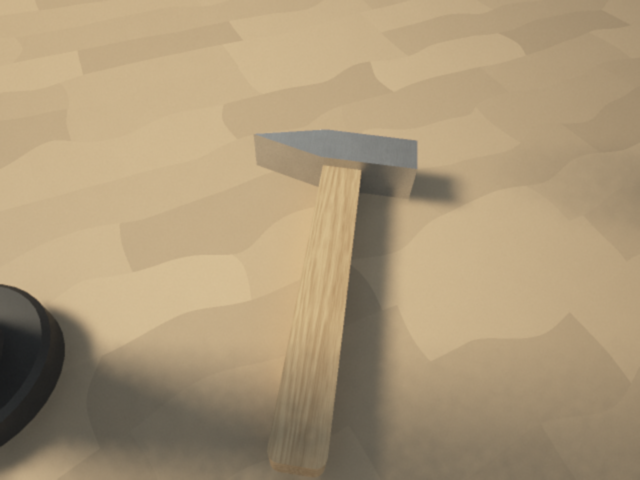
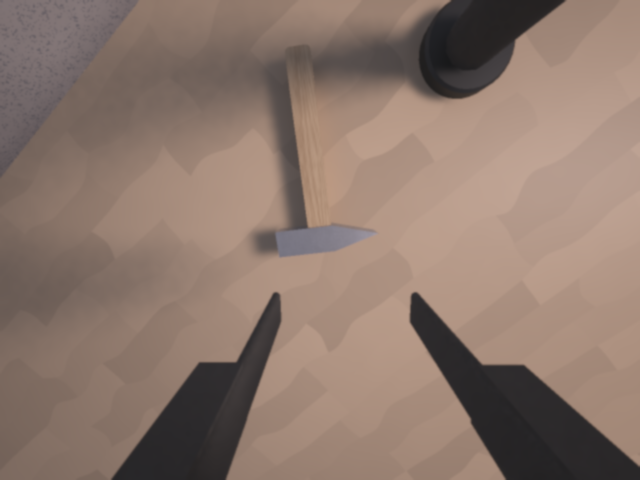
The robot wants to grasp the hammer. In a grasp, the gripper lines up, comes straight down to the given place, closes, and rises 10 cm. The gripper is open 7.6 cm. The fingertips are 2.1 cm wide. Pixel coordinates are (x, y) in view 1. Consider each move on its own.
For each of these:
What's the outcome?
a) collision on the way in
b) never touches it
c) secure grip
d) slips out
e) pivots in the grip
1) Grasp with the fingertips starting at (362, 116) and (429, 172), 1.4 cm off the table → d
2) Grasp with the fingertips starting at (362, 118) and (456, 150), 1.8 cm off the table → b
